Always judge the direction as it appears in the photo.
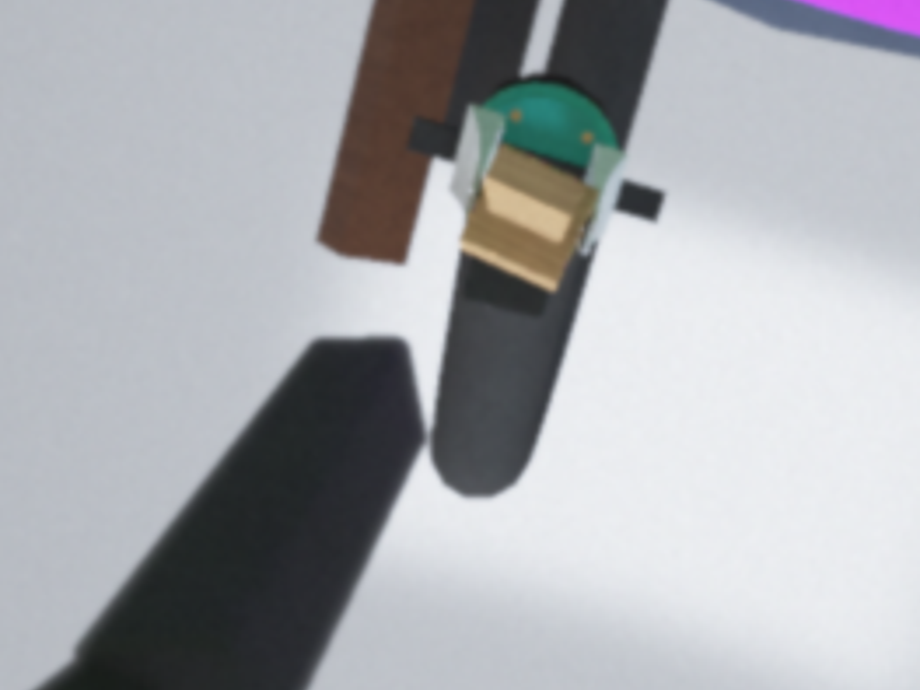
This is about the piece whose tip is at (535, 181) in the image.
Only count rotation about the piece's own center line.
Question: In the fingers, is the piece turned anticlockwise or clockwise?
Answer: Clockwise
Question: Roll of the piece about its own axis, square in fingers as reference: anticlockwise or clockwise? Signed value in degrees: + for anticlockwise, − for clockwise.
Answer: -10
